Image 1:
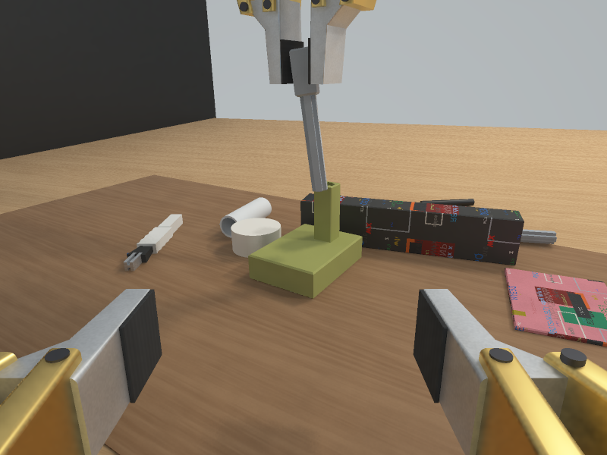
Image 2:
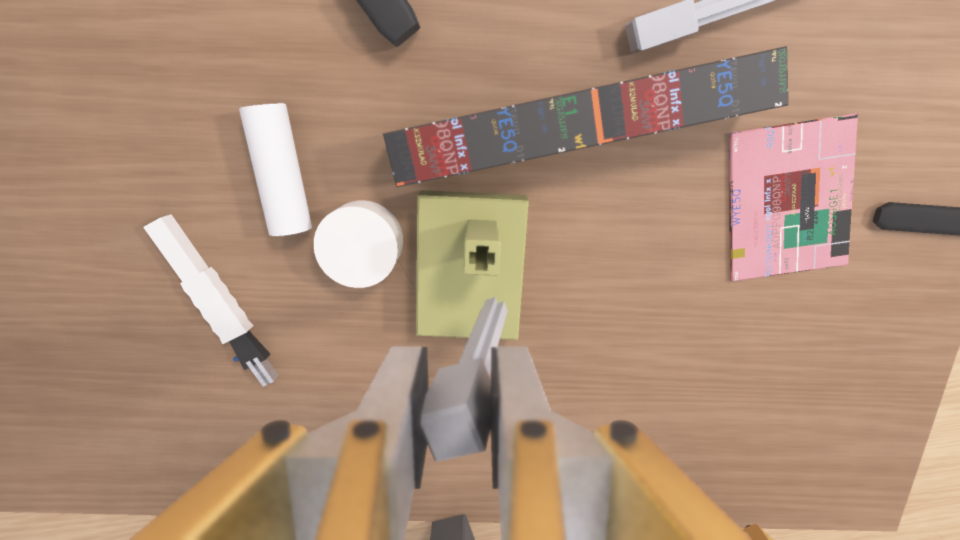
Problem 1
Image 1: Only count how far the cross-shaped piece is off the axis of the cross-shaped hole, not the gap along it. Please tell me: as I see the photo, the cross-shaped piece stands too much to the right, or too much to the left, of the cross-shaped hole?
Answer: Too much to the left

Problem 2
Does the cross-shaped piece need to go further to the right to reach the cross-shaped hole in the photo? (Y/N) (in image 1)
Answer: Y

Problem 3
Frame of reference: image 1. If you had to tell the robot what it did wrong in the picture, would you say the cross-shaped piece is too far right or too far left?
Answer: I'd say it's too far left.

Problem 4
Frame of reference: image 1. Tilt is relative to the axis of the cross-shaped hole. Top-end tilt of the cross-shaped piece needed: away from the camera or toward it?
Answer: The top end needs tilting 5° toward the camera.

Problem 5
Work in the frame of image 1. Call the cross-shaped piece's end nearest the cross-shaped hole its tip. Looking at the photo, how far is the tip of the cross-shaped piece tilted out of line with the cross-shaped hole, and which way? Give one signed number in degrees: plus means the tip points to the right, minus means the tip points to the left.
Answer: 8°

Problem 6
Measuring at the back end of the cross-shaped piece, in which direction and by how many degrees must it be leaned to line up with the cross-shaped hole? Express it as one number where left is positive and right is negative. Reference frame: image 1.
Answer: -8°

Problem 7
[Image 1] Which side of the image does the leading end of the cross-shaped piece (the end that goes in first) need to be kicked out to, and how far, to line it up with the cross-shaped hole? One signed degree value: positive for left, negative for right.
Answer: 8°

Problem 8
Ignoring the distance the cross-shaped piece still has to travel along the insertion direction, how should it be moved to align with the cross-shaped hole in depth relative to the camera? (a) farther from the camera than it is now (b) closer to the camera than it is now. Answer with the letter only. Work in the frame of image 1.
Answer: a
